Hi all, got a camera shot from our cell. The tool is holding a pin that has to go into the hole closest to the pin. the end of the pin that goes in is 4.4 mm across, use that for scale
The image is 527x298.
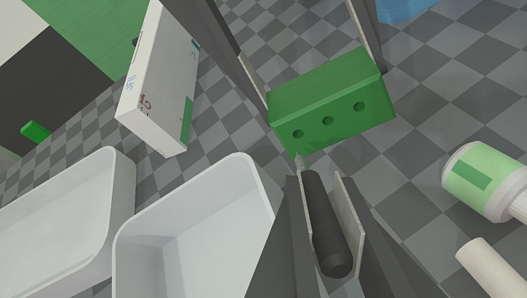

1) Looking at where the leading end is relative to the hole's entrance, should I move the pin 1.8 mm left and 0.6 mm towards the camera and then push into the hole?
Not yet. That move goes the wrong way. Swing the pin's tail end 5.1° left and 6.1° away from the camera, pivoting on its leading end. Shift the pin 1.8 mm right and 0.6 mm towards the camera. Then push it straight in.
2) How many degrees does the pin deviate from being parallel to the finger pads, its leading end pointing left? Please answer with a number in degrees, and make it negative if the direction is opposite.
+6.8
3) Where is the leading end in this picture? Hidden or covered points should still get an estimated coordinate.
(297, 151)
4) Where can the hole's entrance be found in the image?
(298, 134)
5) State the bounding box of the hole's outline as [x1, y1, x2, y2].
[292, 129, 303, 138]
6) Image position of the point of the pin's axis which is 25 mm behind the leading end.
(310, 188)
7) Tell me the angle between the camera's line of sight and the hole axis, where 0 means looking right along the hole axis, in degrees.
36.2
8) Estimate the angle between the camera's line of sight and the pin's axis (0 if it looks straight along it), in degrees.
33.1
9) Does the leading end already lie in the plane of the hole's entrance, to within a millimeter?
no
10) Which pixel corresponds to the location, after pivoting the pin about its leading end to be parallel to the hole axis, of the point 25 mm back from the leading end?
(304, 194)
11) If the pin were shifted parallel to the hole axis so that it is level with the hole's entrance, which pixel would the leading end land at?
(294, 136)
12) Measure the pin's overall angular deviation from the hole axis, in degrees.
7.9
